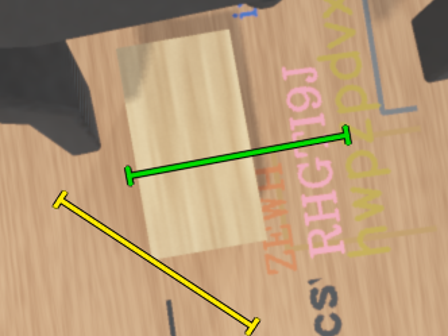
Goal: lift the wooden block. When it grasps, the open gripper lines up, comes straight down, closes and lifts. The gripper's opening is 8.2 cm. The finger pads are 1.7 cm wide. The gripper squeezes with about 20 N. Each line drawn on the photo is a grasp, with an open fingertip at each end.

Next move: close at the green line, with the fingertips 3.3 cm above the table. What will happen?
It's held firmly, and lifts cleanly.
